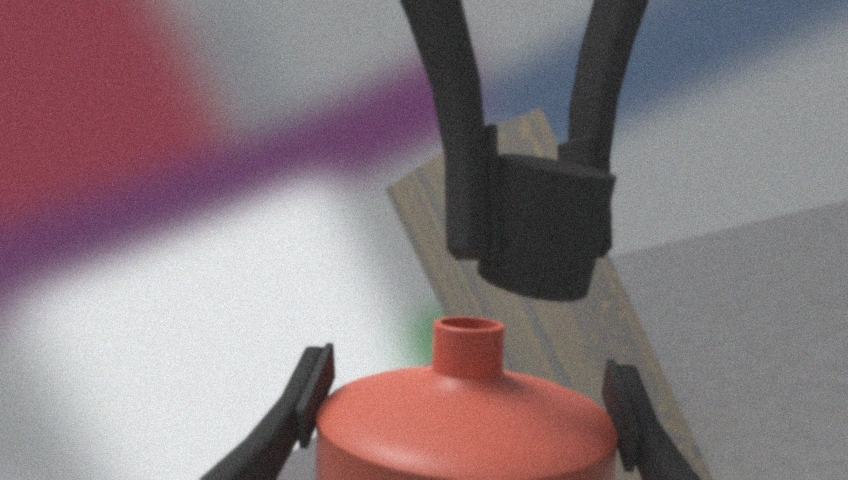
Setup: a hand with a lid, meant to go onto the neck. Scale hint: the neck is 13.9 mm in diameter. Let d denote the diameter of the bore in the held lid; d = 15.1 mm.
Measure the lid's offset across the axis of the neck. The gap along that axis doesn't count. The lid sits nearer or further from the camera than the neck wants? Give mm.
Nearer, 9 mm.
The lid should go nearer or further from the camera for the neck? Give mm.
Further, 9 mm.
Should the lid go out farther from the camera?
Yes
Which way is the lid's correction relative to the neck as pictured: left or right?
Left
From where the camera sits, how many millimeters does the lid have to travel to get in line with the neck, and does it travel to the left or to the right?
11 mm, to the left
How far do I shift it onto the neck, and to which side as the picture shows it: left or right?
11 mm to the left
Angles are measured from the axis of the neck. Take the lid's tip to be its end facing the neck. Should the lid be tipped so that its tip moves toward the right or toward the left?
Its tip should move toward the right.
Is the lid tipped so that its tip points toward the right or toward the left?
Its tip points toward the left.
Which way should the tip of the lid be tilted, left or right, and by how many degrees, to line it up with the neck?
Right, 8 degrees
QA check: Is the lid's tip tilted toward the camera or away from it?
The tip is tilted 11° away from the camera.
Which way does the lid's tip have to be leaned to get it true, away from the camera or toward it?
Toward
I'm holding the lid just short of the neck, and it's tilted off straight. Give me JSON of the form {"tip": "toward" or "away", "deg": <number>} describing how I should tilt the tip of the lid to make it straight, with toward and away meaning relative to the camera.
{"tip": "toward", "deg": 11}
